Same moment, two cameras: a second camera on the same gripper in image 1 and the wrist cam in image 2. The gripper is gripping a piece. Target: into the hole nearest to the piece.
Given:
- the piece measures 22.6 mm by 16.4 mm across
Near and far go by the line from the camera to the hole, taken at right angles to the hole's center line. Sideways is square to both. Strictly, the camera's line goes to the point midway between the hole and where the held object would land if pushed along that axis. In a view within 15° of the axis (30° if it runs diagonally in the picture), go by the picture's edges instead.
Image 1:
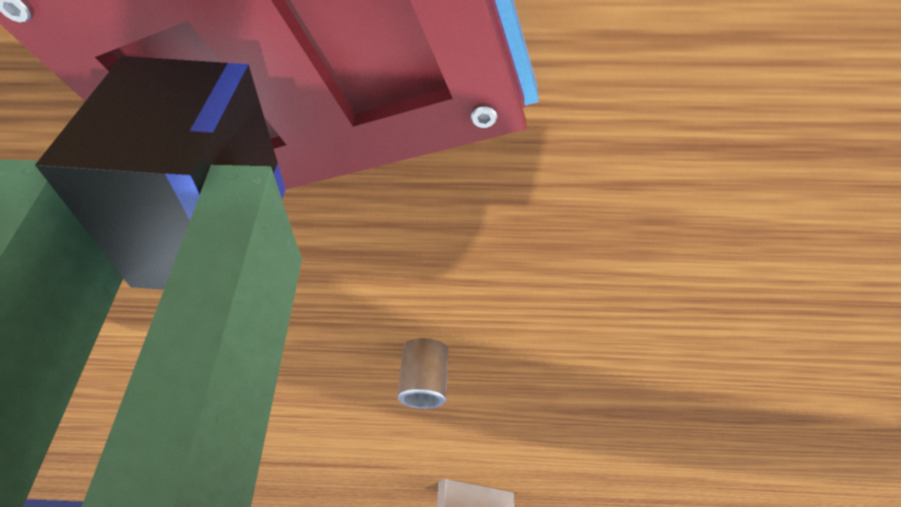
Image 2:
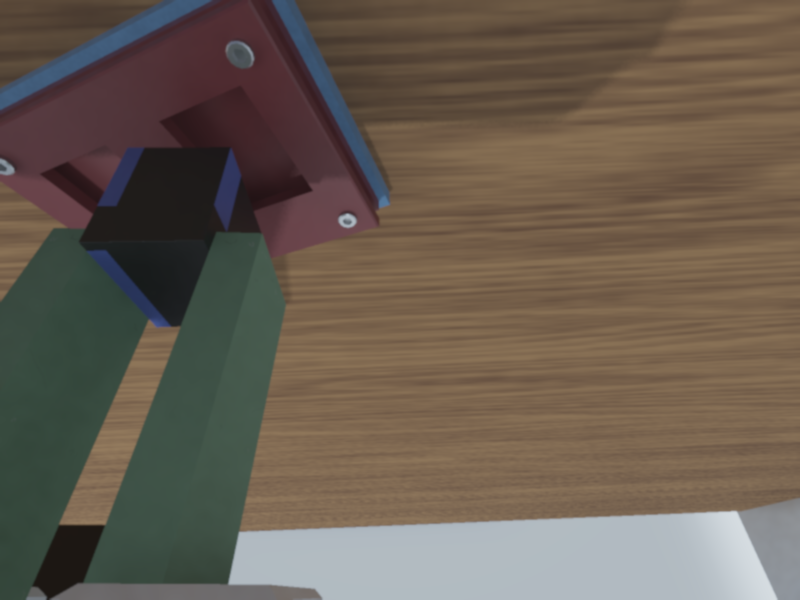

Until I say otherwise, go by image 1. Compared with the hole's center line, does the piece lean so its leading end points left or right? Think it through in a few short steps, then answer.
Leading end at (213, 130)
20 mm back along its center line: (158, 235)
If it were straight, that would be at (162, 238)
The difference has a component of 5.7 px left
At about 9.21 px/mm, that's 5.7 / 9.21 = 0.6 mm
Its tail end leans asin(0.6 / 20) = 2° that way, so its leading end points right
Answer: Right
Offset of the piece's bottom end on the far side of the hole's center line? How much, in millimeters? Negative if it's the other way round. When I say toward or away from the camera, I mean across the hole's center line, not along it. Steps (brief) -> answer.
Image 1: leading end at (213, 130), hole at (197, 104)
Image 2: leading end at (204, 199), hole at (242, 159)
Let g be the gap along the axis, d the offset away from image 1's camera, and s the offset to the right in image 1
s ≈ 3.4 mm
In image 1 it looks 2.2 mm out along the axis: 0.71 g + 0.7 d - 0.02 s = 2.2
In image 2 it looks 9.6 mm out along the axis: 0.63 g - 0.77 d - 0.1 s = 9.6
Solving: g = 8.8 mm, d = -5.7 mm
Answer: -5.7
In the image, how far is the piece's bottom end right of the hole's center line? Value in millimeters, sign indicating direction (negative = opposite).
3.4
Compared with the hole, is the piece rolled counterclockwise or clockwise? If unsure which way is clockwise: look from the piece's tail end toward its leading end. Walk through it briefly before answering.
Across its leading end, its midline runs from (157, 126) to (269, 133)
Matched to the hole, that would run from (169, 143) to (260, 116)
So it's rolled about 22° clockwise
Answer: Clockwise
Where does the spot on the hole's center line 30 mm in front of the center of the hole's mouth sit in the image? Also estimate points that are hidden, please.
(119, 256)
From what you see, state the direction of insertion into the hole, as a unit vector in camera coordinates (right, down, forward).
[0.04, -0.80, 0.59]
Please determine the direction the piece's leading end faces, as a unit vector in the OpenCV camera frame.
[0.06, -0.79, 0.62]
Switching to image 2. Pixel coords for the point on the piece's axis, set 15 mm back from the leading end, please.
(185, 262)
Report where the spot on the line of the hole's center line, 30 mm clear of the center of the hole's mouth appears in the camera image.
(205, 280)
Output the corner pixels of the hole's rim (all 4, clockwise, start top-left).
(158, 121), (240, 85), (313, 190), (244, 214)
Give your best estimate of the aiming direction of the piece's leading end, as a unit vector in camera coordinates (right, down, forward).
[-0.05, -0.83, 0.56]
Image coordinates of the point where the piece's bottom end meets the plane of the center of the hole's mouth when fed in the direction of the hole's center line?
(215, 170)
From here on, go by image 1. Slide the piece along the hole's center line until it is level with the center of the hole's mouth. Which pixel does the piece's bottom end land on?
(230, 92)
